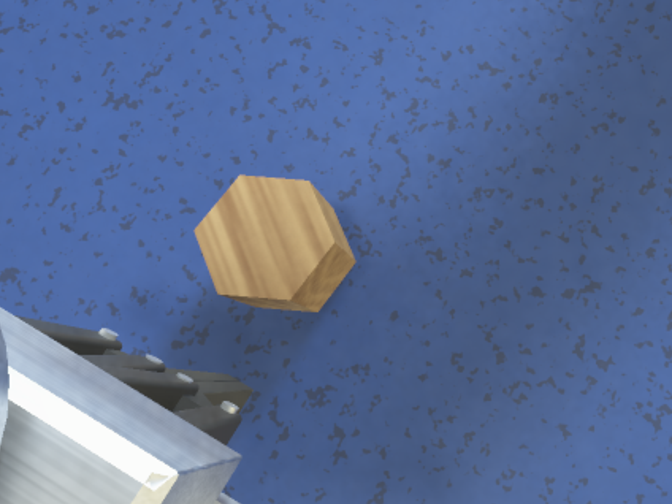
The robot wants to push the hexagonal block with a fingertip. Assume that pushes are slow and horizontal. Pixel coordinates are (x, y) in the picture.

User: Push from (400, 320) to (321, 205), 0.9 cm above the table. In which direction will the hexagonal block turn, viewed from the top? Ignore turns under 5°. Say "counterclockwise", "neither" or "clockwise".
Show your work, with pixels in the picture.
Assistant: In the picture, it goes mostly up.
The center of mass is at (280, 247). Projected to the push's height, it's at (287, 252).
The push's line passes right of the center of mass.
Pushing up, right of the center of mass, turns it counterclockwise.
Answer: counterclockwise
